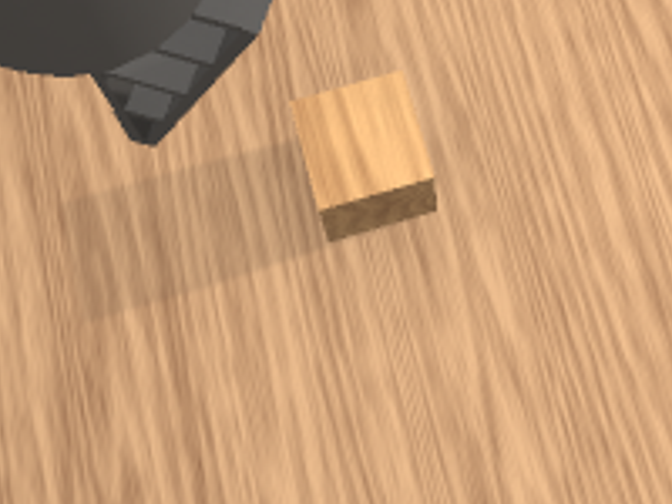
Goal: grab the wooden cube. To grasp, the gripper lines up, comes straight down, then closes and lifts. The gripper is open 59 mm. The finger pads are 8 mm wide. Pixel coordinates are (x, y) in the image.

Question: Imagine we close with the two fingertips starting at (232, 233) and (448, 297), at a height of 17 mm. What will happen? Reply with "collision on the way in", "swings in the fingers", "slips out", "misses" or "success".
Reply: misses
